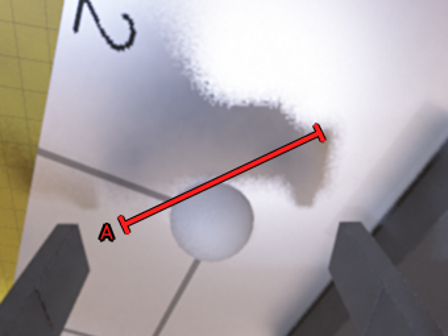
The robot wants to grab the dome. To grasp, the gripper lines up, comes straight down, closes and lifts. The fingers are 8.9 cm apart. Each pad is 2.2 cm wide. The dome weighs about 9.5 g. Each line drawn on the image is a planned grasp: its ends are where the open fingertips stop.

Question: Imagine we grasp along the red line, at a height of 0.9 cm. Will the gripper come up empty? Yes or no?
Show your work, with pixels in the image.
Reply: Open fingertips: [124, 224] and [319, 132]
Way in: clear.
The fingers overlap it by 0.8 cm from their tips.
They meet a corner or a slope.
That's too steep for friction to hold.
Answer: Yes
